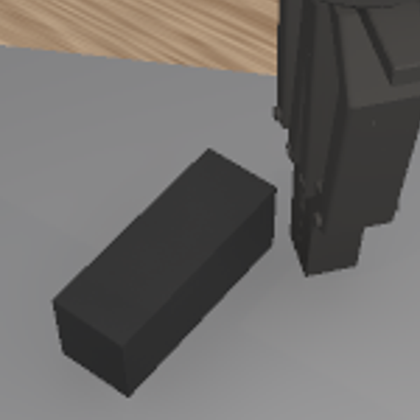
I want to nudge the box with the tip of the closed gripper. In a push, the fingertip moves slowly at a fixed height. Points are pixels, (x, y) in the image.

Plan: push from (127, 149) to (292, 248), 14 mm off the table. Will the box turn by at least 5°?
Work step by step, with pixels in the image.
In the image, it goes mostly right.
The center of mass is at (169, 270).
The push's line passes above the center of mass.
Pushing right, above the center of mass, turns it clockwise.
Answer: Yes
